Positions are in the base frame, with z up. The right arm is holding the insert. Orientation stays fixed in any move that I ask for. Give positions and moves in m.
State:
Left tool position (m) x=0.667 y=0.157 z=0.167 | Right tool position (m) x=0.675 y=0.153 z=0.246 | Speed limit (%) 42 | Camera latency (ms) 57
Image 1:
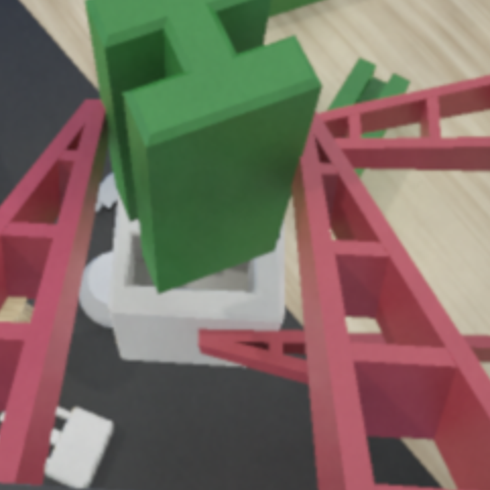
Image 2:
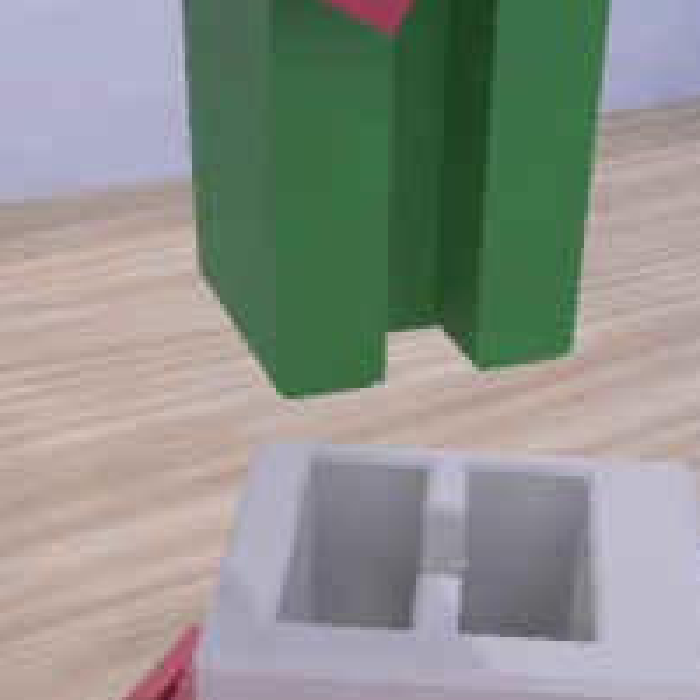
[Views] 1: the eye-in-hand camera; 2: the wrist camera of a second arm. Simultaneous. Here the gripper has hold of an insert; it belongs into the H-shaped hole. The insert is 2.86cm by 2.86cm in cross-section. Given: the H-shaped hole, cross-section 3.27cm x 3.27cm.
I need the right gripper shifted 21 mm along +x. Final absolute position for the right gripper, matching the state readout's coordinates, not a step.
x=0.696 y=0.153 z=0.246
